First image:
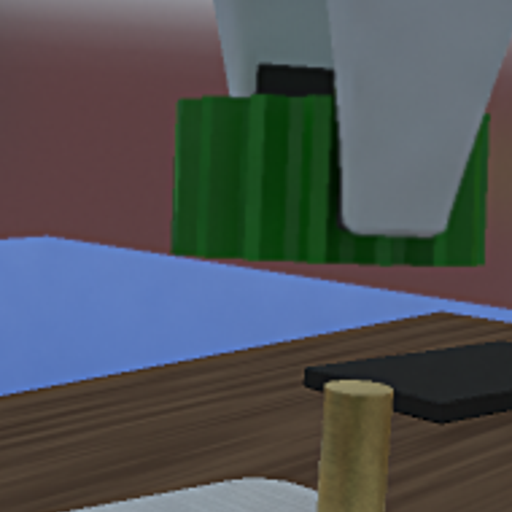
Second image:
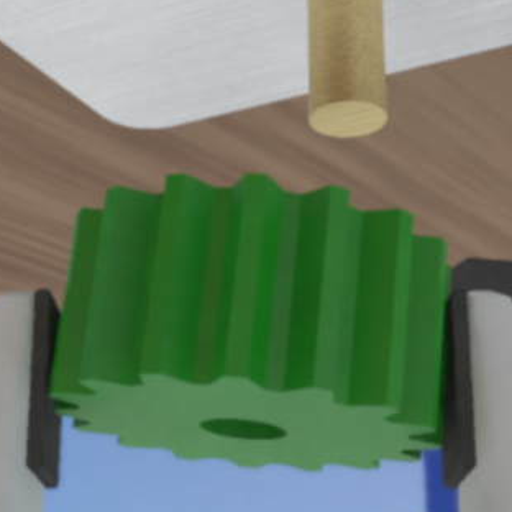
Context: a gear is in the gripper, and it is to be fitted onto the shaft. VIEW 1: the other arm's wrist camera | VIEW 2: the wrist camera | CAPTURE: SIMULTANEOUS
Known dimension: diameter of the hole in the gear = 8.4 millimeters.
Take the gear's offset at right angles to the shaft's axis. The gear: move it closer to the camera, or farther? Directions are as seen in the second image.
Closer
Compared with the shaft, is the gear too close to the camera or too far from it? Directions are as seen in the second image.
Too far
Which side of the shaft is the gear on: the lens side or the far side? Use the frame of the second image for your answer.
the far side
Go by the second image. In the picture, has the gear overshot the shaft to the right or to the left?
It has overshot to the left.
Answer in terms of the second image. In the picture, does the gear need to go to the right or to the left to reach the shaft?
It needs to go to the right.
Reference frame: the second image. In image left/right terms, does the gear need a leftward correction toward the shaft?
No
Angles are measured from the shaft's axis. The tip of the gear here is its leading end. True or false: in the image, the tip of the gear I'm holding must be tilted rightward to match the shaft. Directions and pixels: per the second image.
False
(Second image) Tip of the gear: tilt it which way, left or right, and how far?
6° to the left
